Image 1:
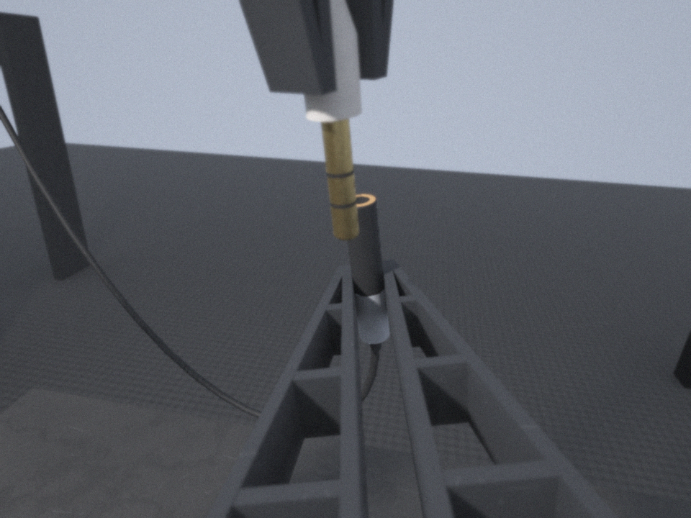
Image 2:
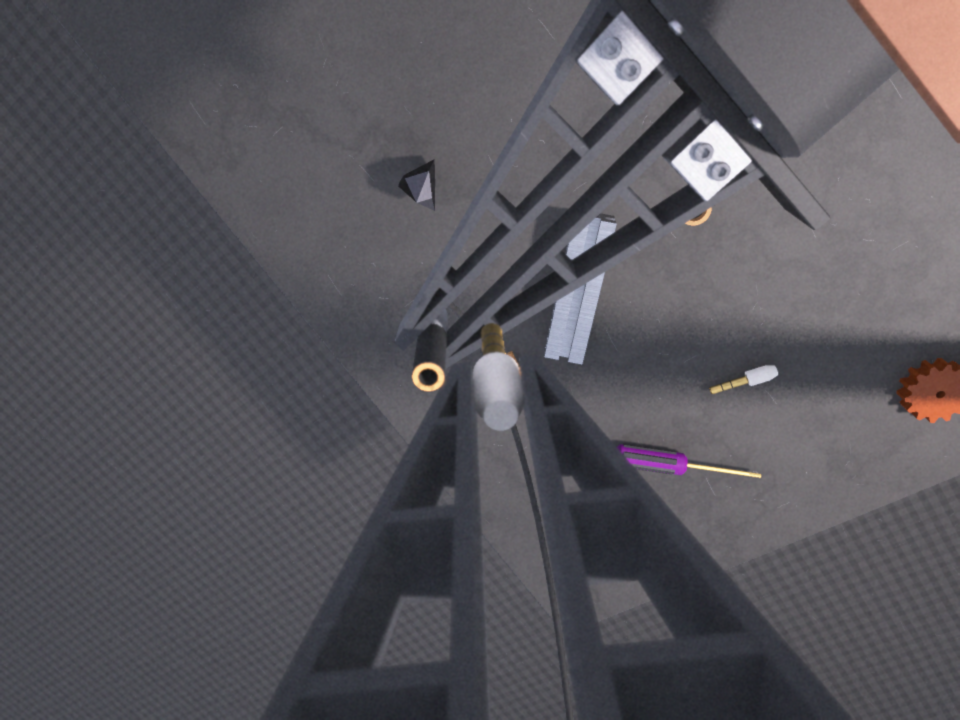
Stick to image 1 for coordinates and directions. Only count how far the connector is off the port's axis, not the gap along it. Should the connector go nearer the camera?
No

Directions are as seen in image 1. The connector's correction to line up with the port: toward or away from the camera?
Away

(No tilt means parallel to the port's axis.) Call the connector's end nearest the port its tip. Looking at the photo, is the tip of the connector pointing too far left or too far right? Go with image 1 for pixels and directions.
It's pointing too far left.

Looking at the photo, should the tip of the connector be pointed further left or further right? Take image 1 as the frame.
It should be pointed further right.

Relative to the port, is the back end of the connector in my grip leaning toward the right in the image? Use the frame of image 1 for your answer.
Yes

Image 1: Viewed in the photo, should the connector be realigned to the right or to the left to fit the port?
Right

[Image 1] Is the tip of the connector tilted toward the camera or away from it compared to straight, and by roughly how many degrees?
Away from the camera, 2°

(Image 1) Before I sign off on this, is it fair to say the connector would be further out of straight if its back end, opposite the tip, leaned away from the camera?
No

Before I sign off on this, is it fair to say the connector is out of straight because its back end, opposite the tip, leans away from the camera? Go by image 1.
No
